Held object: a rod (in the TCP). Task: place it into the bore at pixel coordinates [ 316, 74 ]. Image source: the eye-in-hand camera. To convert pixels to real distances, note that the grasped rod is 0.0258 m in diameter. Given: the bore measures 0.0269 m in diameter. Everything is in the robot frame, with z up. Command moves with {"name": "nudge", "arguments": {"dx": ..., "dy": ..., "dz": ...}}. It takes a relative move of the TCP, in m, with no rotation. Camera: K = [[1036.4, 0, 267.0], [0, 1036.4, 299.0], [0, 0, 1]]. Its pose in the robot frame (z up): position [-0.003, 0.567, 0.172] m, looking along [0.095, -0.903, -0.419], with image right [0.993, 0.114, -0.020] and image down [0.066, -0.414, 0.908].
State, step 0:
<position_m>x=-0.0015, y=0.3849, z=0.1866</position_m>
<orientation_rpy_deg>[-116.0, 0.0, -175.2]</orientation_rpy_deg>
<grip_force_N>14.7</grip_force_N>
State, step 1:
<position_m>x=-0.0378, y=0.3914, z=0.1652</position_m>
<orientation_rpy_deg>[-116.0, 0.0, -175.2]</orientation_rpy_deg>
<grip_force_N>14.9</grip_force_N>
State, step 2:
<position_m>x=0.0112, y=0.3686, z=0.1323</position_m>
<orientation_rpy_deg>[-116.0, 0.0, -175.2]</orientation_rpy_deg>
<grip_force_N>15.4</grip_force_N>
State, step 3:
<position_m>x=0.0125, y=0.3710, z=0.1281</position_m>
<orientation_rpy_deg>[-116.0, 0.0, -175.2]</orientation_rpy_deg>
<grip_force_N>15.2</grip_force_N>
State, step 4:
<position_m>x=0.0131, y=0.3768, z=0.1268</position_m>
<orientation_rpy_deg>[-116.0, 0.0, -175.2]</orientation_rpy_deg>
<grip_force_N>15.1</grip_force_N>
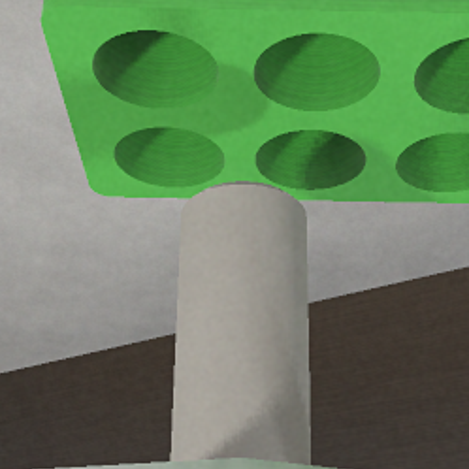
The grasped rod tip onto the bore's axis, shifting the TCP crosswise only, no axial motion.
{"name": "nudge", "arguments": {"dx": 0.0138, "dy": 0.0083, "dz": 0.0000}}

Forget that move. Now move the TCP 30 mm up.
{"name": "nudge", "arguments": {"dx": 0.0000, "dy": 0.0000, "dz": 0.0300}}

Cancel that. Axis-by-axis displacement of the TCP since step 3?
x=0.0006, y=0.0058, z=-0.0013
